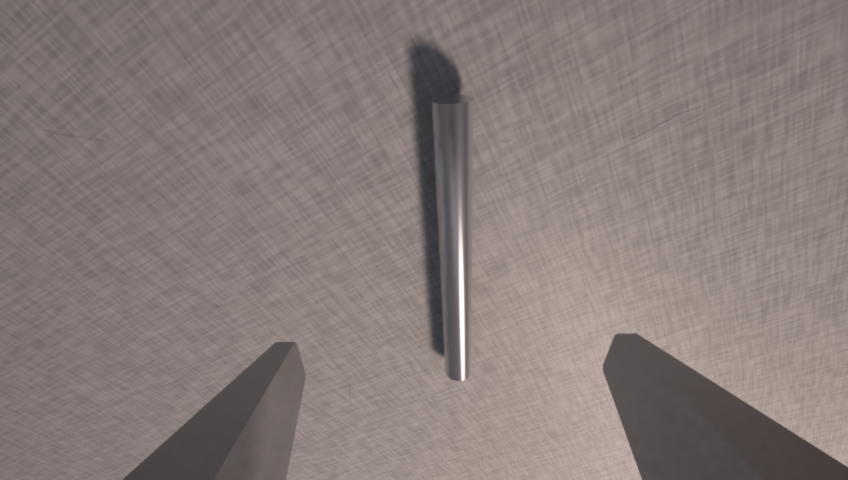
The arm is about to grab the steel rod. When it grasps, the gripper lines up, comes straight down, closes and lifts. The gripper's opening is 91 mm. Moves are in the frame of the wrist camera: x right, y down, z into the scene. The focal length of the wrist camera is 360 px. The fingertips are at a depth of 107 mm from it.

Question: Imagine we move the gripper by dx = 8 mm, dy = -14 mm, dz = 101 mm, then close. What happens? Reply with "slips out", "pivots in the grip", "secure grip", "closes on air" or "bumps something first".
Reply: slips out

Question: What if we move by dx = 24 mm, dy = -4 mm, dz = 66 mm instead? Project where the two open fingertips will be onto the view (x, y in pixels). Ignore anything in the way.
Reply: (399, 305) and (588, 300)
